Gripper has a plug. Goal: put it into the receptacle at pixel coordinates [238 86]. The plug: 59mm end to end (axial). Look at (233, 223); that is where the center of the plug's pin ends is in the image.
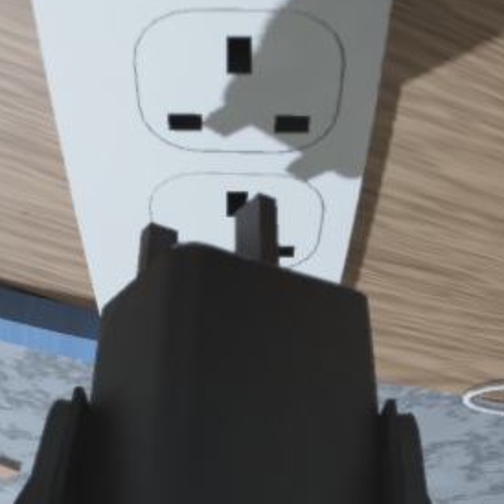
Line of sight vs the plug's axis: 57 degrees
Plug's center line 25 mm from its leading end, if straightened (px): (227, 334)
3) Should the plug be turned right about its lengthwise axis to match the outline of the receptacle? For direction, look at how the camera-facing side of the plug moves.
No
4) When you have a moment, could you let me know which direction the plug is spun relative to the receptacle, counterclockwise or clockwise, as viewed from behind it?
Clockwise
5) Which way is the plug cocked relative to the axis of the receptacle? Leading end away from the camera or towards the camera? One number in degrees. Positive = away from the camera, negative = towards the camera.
-7
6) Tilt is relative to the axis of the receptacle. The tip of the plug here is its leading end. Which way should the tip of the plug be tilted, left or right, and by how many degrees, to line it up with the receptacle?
Right, 2 degrees
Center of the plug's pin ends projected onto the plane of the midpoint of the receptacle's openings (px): (236, 153)
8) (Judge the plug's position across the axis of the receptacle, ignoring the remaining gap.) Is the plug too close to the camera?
No.
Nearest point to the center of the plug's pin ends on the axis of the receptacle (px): (236, 155)
